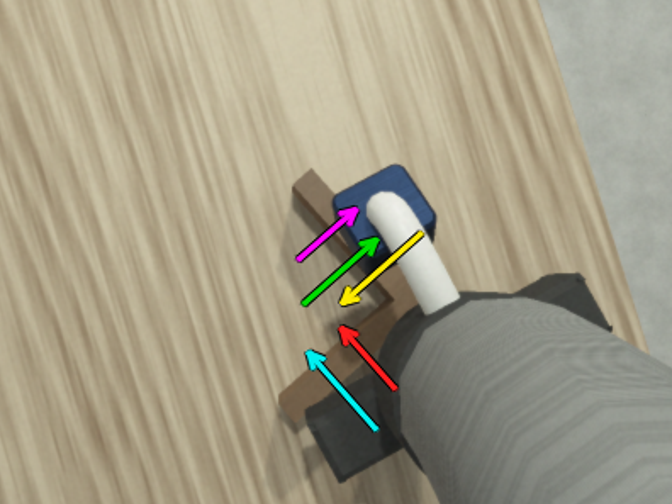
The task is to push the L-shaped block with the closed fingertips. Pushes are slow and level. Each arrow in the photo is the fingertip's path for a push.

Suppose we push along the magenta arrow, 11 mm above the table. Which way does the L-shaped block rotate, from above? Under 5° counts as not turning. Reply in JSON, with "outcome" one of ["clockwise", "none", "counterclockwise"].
{"outcome": "clockwise"}
